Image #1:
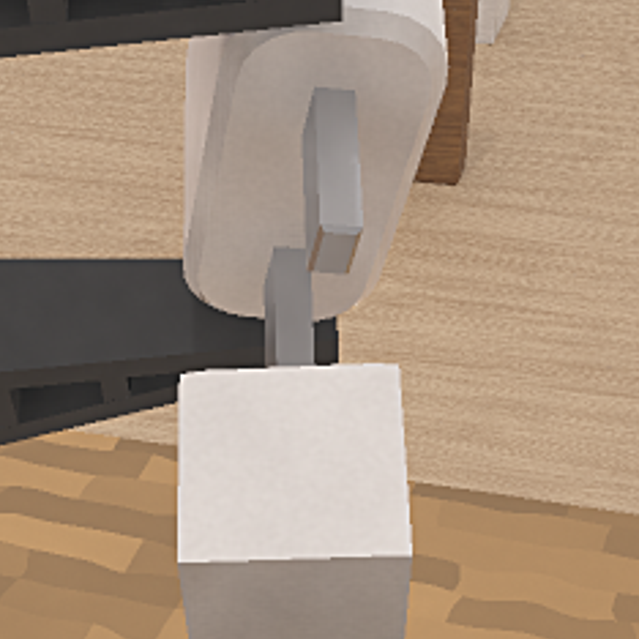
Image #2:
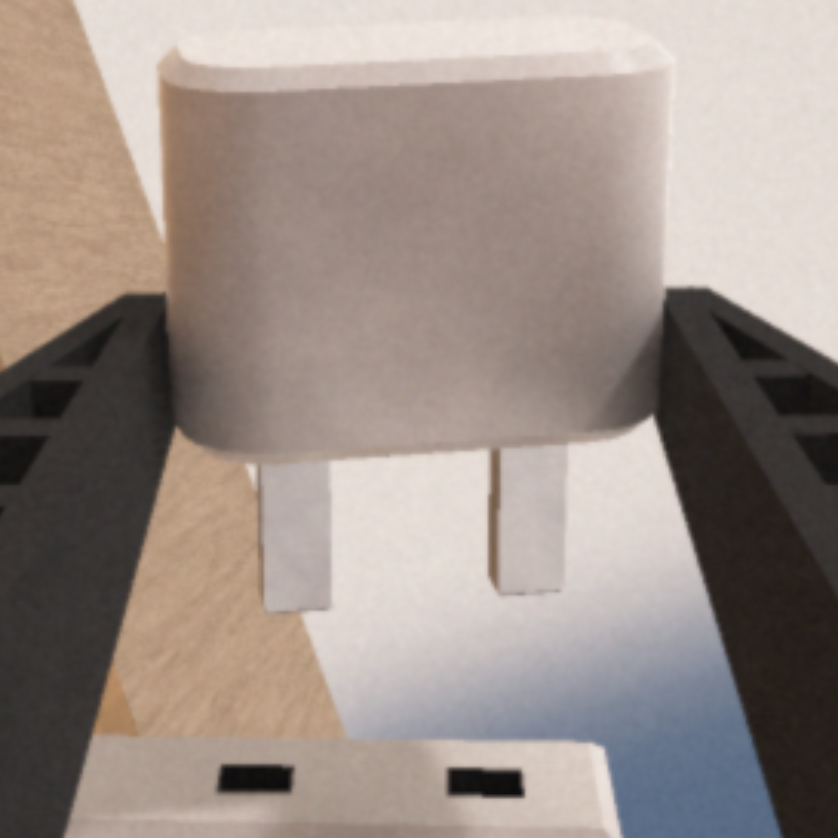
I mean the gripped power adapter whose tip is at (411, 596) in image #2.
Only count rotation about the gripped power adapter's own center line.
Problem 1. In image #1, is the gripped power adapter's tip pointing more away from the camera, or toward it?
toward
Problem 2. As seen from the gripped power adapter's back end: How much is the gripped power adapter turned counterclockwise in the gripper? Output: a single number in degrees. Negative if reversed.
12
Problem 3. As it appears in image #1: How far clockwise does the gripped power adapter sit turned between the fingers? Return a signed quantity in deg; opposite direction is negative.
12
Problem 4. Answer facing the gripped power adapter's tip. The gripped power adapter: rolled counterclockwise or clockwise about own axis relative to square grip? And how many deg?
clockwise, 12°
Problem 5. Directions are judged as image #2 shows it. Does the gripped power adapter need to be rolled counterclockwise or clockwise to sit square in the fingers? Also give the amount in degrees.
clockwise, 12°
